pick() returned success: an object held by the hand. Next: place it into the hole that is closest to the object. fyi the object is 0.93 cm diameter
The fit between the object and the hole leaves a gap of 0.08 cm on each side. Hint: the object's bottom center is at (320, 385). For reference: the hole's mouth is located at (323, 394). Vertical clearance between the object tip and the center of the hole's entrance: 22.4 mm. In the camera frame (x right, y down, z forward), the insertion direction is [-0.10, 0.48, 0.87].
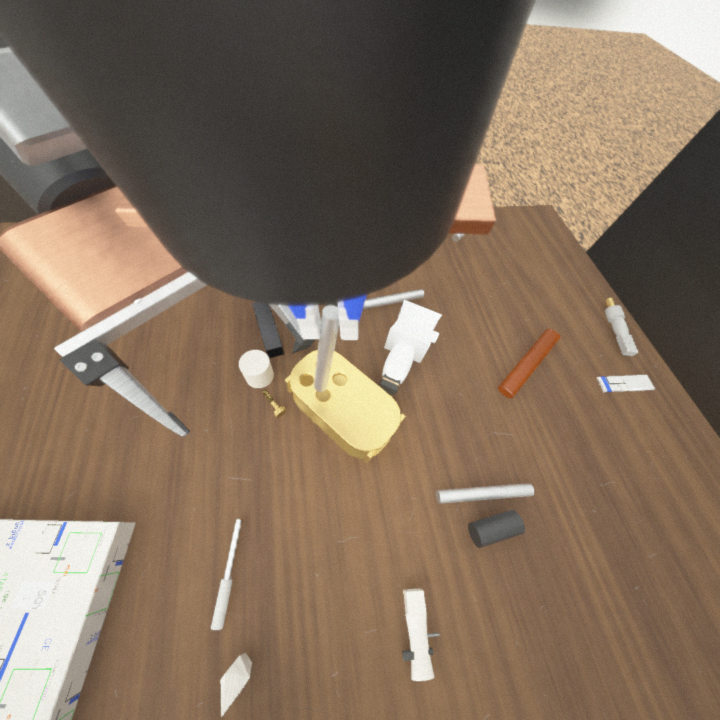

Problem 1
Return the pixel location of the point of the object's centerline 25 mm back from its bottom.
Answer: (323, 366)
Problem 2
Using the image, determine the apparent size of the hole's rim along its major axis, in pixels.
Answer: 14 px
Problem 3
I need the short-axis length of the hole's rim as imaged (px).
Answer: 13 px
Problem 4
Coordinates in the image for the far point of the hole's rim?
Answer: (323, 388)
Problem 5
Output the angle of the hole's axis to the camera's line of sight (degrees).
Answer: 22°
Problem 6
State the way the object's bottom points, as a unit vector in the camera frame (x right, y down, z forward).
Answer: [-0.18, 0.55, 0.81]
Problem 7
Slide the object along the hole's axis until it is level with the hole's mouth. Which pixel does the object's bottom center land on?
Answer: (320, 397)
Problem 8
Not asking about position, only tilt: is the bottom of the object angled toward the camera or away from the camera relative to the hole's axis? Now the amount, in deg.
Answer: toward, 5°
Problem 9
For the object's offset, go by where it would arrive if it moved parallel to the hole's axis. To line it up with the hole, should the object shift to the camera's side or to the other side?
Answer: the other side
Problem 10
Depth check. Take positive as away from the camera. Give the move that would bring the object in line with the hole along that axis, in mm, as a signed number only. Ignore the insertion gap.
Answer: +3
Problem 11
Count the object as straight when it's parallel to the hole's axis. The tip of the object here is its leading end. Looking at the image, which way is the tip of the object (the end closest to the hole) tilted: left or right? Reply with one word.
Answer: left
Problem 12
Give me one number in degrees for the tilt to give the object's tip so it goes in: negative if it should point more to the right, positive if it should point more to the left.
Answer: -5°
